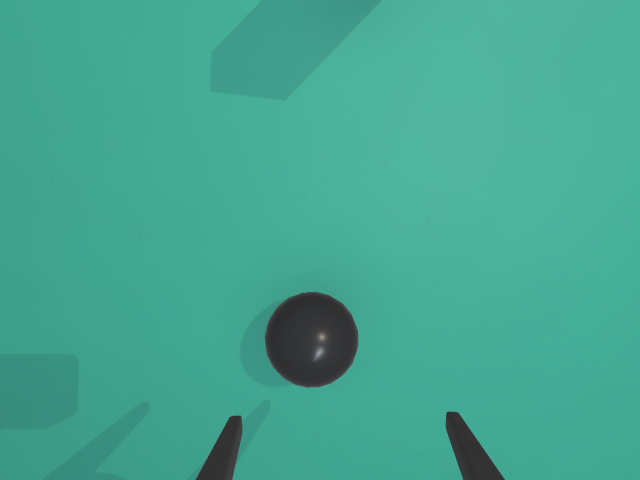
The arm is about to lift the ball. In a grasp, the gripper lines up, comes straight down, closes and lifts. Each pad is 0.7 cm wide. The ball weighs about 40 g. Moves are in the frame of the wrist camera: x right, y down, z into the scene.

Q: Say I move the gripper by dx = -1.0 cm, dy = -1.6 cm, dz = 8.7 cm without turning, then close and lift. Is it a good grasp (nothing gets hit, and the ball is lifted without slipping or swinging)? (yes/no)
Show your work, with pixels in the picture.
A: Open fingertips: (250, 324) and (381, 322)
Their height above the table: 4.2 cm
Way in: clear.
The fingers overlap it by 0.3 cm from their tips.
They meet a corner or a slope.
That's too steep for friction to hold.
Answer: no
